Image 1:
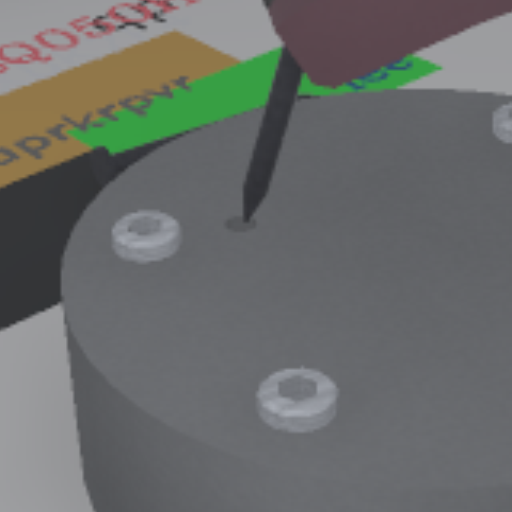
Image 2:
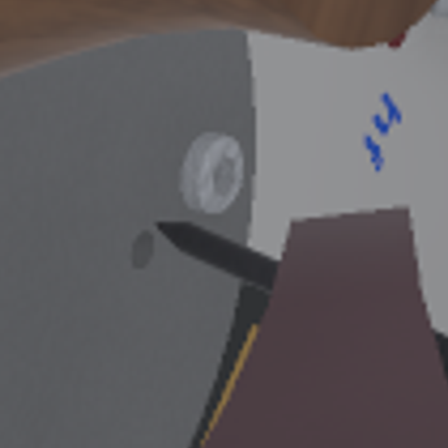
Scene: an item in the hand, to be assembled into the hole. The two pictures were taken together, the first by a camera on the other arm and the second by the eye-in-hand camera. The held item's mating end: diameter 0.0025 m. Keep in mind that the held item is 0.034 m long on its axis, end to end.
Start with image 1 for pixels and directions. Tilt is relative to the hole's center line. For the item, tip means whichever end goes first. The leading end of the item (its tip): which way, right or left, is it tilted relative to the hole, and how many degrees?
Left, 16°
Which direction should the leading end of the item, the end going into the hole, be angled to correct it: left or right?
right
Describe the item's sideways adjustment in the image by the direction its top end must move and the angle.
Left, 16°
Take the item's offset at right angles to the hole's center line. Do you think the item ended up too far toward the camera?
Yes
